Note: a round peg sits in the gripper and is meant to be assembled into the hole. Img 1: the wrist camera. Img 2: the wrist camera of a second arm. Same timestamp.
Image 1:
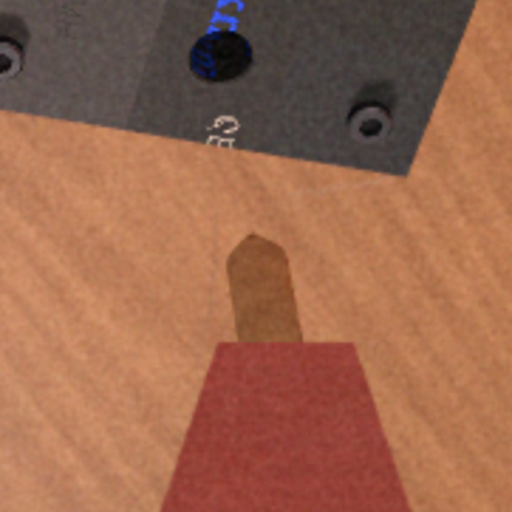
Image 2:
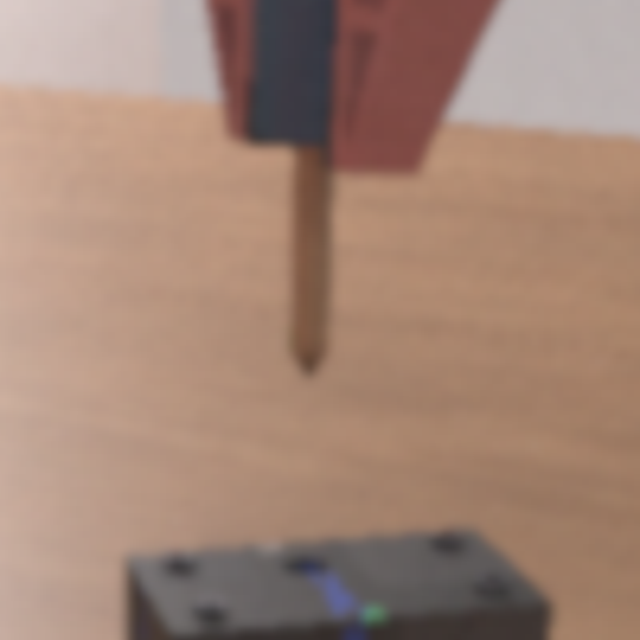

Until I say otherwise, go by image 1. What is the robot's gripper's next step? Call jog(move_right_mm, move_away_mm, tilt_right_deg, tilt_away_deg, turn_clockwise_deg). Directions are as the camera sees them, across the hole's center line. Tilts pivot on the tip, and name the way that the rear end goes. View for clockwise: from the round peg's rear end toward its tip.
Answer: jog(0.0, -0.1, 0, 0, 0)
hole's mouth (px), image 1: (221, 57)
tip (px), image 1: (252, 238)
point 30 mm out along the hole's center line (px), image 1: (262, 301)
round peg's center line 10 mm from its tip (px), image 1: (268, 333)
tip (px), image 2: (309, 375)
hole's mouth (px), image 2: (305, 566)
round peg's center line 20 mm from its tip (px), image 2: (313, 199)
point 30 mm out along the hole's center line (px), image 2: (311, 316)
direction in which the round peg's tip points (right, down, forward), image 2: [0.02, 0.90, 0.43]
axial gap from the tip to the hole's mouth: 23.1 mm
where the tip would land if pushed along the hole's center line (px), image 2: (305, 566)
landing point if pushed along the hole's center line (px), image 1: (222, 58)
